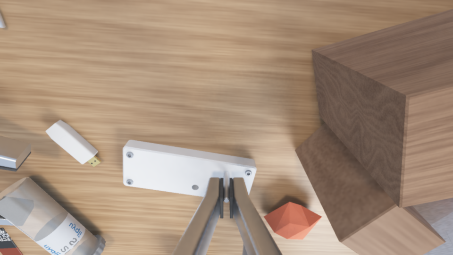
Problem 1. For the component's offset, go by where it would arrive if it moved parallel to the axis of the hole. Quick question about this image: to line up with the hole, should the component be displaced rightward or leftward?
It should be displaced leftward.

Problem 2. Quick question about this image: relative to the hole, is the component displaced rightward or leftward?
It's displaced rightward.

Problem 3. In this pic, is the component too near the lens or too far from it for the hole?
Too near

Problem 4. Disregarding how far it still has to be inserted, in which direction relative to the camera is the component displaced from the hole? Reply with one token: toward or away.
toward
